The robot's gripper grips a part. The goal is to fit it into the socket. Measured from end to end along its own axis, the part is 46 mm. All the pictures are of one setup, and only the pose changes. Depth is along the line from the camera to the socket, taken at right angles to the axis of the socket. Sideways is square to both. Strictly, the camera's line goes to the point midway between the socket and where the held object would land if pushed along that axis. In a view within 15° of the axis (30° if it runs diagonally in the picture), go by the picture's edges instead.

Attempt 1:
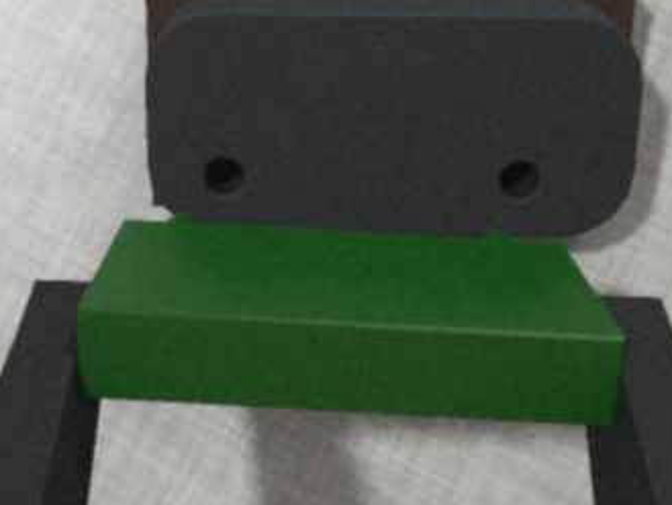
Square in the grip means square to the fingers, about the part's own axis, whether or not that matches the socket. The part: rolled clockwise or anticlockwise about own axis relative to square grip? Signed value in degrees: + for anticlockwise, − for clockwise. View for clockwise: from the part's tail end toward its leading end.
-2

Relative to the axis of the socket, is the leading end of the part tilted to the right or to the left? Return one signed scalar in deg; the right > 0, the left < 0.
-1

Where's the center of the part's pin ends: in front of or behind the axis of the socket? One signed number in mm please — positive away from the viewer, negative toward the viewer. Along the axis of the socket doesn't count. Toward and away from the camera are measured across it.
+4.2

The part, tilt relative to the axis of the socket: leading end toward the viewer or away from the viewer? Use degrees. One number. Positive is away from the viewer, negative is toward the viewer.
+6
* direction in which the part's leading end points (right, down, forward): [0.02, -0.21, 0.98]

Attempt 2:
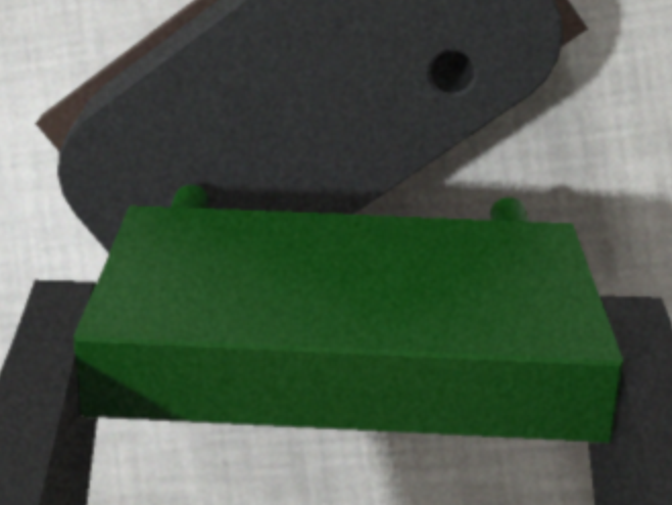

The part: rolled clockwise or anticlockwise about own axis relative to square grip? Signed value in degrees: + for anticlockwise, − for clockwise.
0

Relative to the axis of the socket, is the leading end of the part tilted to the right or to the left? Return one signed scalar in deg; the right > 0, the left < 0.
+1

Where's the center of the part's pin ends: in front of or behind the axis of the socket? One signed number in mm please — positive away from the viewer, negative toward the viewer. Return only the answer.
+5.7

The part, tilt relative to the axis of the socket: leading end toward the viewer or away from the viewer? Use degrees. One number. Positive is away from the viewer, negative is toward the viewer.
-3
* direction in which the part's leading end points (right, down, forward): [0.06, -0.37, 0.93]

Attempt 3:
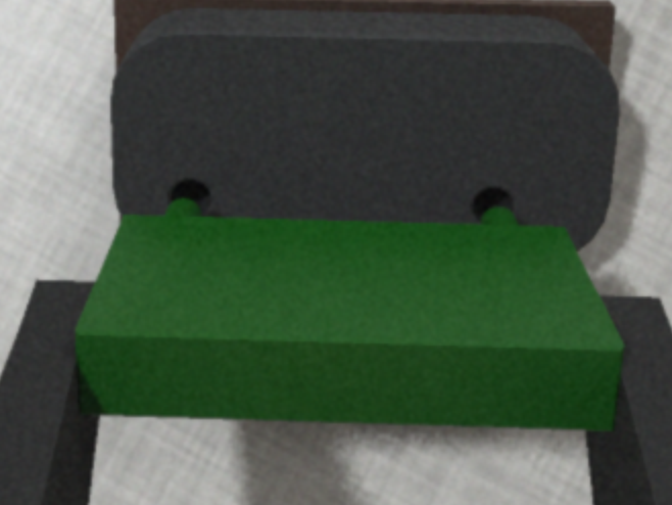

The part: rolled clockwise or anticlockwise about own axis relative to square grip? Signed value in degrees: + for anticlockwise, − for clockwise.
0

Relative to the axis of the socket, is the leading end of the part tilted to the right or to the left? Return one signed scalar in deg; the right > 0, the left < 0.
0

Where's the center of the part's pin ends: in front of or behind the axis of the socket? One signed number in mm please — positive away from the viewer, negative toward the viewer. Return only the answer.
-0.3

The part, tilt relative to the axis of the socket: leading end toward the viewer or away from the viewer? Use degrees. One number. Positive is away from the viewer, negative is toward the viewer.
0
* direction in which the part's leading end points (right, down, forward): [0.03, -0.31, 0.95]

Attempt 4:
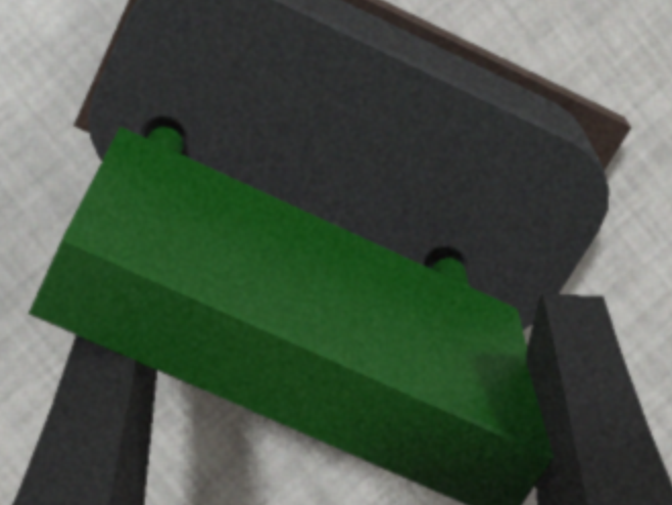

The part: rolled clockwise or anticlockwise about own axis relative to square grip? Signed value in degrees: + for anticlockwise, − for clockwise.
-25

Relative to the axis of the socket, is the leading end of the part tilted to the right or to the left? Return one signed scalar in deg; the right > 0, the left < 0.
0

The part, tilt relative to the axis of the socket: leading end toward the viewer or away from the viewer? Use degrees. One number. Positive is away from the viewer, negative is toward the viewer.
0
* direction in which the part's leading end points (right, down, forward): [0.05, -0.35, 0.94]

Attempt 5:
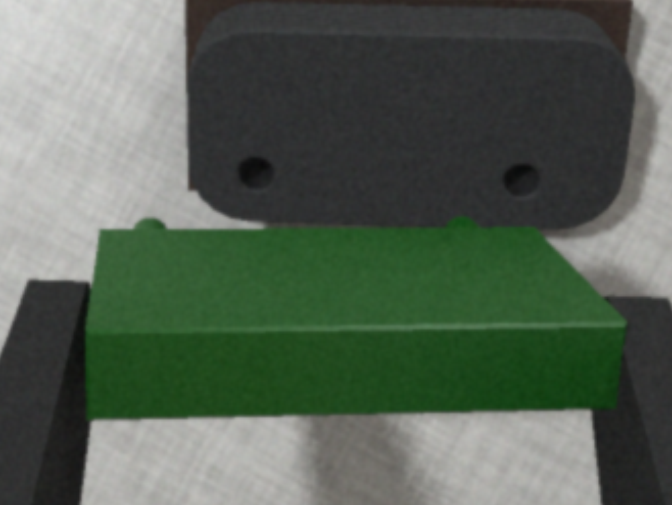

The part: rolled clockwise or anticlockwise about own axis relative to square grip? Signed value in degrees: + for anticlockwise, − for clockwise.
-1

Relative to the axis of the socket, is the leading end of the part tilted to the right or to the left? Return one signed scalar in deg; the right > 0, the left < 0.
-8

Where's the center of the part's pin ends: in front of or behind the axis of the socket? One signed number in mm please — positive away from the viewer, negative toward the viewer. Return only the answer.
-6.4

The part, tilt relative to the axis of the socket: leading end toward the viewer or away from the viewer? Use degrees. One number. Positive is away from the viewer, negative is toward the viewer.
+8
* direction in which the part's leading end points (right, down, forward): [-0.11, -0.24, 0.97]

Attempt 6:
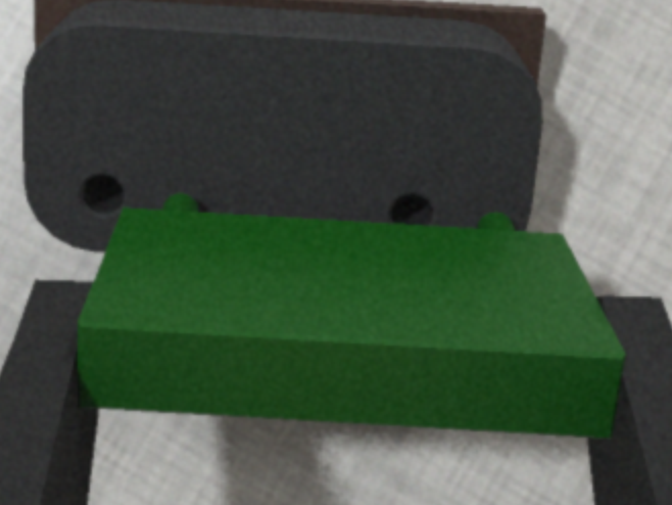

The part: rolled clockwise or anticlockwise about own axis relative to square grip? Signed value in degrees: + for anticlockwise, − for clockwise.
-2

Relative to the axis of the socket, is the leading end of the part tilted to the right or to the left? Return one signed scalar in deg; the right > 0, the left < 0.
-1

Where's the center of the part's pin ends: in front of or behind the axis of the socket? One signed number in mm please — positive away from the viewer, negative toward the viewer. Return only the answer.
+0.5

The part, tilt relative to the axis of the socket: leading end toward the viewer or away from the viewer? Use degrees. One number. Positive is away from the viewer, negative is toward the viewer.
0
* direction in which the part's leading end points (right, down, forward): [0.02, -0.31, 0.95]

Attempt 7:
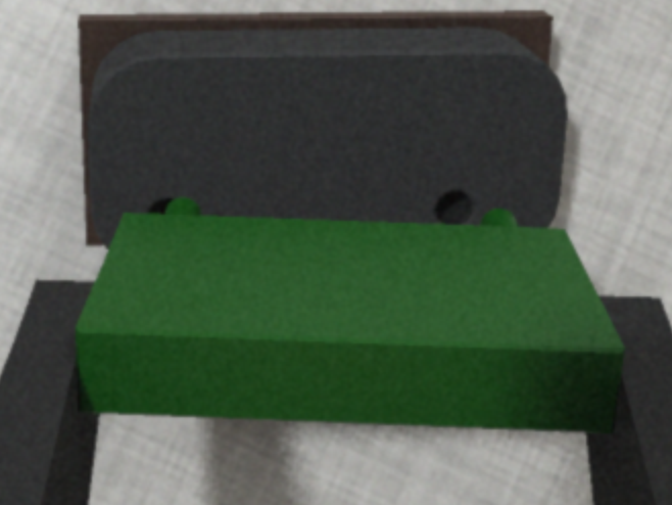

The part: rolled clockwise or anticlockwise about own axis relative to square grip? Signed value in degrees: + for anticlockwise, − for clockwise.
-1

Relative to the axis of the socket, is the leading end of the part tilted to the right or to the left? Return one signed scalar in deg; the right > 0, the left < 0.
+8

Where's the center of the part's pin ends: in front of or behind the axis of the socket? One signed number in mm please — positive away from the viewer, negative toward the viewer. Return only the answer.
-3.8

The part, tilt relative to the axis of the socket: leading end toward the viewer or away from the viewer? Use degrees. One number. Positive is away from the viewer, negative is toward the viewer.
+3
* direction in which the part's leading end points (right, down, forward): [0.03, -0.31, 0.95]

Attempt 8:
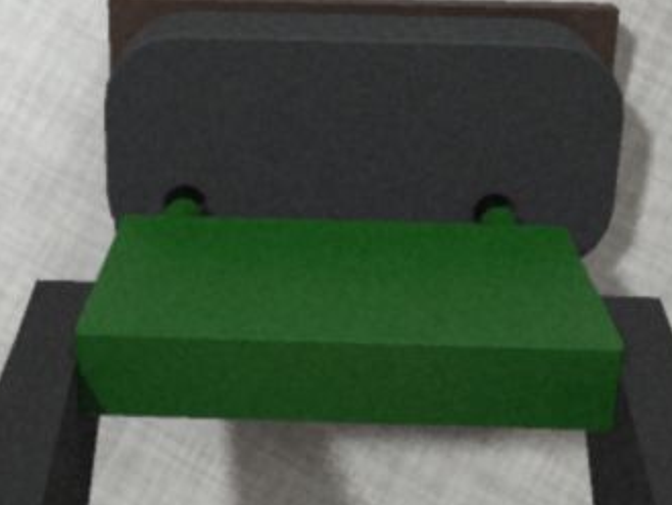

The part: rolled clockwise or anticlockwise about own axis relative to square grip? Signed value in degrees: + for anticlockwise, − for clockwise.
0

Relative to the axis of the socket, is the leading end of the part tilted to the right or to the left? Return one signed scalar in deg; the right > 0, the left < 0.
0

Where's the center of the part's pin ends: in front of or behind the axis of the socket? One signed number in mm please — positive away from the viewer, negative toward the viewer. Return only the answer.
0.0

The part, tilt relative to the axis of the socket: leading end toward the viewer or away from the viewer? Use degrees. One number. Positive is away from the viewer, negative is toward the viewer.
0
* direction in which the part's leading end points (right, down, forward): [0.03, -0.31, 0.95]
